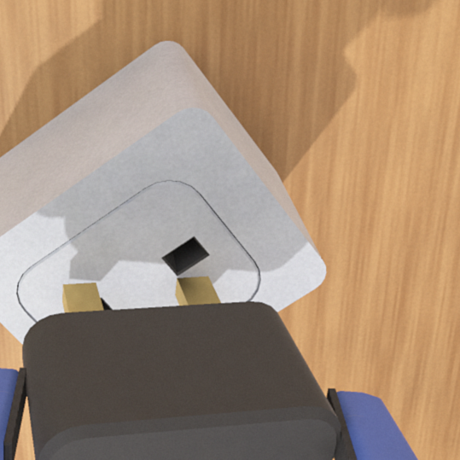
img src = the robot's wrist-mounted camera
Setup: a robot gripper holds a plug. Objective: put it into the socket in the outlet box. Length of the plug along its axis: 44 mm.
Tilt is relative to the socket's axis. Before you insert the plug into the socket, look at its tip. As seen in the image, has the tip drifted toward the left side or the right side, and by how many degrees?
The left side, 7 degrees
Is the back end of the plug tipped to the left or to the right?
right
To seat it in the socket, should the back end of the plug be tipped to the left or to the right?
left
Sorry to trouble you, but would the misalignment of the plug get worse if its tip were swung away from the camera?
No
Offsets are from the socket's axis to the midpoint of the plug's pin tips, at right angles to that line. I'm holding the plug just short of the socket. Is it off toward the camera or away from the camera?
It's off toward the camera.
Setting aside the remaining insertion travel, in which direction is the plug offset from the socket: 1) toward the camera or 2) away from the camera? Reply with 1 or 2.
1
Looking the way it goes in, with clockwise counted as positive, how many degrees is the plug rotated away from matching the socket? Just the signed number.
+40
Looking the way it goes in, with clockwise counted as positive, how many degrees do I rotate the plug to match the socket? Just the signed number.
-40
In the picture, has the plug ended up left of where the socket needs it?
Yes
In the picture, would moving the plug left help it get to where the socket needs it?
No
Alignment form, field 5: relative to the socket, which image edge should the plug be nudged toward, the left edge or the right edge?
Right edge
